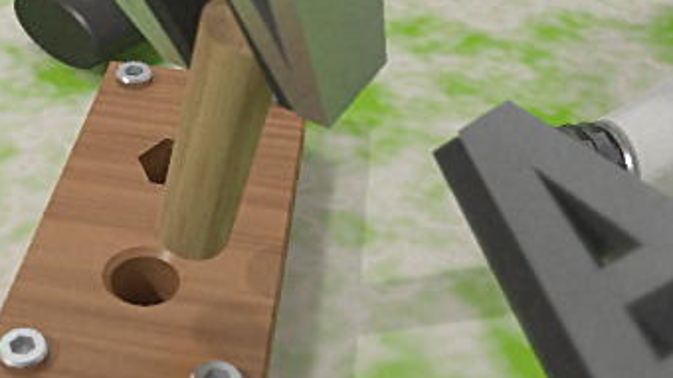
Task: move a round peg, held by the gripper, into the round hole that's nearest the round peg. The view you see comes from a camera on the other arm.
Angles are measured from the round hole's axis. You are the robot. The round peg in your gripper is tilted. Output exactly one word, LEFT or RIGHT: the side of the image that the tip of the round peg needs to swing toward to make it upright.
RIGHT

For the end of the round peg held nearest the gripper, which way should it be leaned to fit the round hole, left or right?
left

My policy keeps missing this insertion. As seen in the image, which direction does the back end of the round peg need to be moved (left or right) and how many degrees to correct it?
Left, 7 degrees

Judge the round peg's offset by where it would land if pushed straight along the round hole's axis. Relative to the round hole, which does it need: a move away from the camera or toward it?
away

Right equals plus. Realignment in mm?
-6 mm

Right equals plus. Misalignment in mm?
6 mm

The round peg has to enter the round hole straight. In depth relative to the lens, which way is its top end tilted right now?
Toward the lens

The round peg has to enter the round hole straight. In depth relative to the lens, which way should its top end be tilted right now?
Away from the lens

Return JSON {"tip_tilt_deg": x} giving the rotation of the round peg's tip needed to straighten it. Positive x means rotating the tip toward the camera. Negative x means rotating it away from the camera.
{"tip_tilt_deg": 11}
